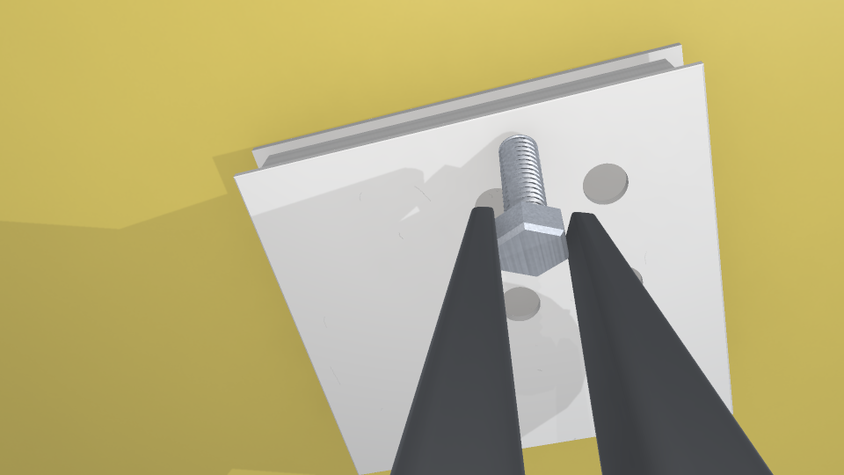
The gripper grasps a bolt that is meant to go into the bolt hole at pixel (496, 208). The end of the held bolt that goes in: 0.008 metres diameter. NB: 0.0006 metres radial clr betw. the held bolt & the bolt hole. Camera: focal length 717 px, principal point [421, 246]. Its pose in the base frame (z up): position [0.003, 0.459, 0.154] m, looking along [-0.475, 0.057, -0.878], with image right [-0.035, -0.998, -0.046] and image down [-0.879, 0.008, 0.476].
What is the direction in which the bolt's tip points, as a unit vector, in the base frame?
[0.32, 0.02, -0.95]
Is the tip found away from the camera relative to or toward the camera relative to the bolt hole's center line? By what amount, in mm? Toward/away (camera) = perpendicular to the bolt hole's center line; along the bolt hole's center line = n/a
13 mm toward
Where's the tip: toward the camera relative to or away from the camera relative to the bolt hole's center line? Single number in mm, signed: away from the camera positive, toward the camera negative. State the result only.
-13
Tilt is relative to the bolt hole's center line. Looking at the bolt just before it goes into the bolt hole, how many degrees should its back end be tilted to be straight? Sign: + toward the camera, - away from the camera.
+19°
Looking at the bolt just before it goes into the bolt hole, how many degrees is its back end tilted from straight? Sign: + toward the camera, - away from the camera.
-19°
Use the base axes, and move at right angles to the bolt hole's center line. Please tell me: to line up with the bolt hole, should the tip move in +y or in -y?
+y
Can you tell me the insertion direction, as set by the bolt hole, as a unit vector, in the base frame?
[0.00, 0.00, -1.00]
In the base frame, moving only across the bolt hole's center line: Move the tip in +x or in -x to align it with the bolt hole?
-x
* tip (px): [518, 149]
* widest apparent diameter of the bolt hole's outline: 44 px
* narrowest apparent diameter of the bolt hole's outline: 39 px
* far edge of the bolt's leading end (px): [520, 163]
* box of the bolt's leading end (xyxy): [498, 134, 537, 163]
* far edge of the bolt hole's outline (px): [499, 227]
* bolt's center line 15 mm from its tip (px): [524, 201]
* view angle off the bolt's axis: 40 deg
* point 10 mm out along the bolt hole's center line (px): [499, 230]
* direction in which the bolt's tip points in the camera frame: [0.01, -0.73, 0.68]
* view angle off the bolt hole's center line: 26 deg
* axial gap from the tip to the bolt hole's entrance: 1 mm
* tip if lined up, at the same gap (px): [496, 210]
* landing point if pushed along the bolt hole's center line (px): [517, 146]
